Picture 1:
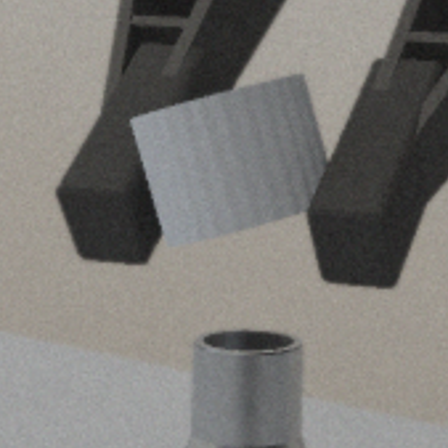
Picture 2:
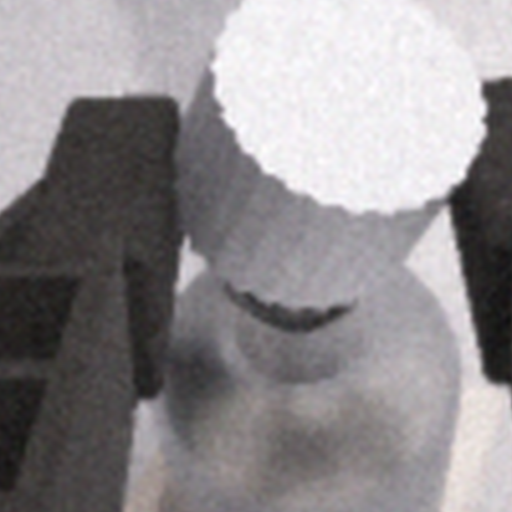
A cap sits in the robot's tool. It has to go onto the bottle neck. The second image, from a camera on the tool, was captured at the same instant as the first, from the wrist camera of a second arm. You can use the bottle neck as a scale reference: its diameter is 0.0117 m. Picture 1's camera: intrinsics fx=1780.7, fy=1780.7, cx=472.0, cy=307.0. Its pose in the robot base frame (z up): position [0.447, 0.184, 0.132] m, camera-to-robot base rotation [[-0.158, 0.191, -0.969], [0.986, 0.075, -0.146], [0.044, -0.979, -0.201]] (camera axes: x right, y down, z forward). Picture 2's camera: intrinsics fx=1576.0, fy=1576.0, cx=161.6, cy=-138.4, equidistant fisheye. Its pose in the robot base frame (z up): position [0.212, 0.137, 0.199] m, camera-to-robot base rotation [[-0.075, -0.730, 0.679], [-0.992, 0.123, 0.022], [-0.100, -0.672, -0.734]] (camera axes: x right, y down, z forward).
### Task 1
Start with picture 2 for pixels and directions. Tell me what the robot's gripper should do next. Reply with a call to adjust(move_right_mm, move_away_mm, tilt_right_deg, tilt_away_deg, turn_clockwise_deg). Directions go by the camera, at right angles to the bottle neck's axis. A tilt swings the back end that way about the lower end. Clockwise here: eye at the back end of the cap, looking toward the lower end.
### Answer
adjust(0.0, 0.7, -18, 0, 0)
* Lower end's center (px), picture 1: (253, 223)
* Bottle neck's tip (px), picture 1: (248, 340)
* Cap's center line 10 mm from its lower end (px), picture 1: (227, 130)
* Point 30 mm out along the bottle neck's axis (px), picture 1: (254, 54)
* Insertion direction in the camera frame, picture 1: [-0.04, 0.98, 0.20]
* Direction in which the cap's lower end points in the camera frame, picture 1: [0.26, 0.96, 0.12]
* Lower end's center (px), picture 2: (293, 193)
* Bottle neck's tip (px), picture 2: (298, 265)
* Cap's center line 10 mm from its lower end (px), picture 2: (335, 118)
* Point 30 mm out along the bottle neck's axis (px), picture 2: (284, 41)
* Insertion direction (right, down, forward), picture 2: [0.10, 0.67, 0.73]
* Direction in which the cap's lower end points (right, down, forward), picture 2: [-0.21, 0.66, 0.72]
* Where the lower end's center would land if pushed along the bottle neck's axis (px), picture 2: (298, 273)
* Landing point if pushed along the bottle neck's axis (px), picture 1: (251, 339)
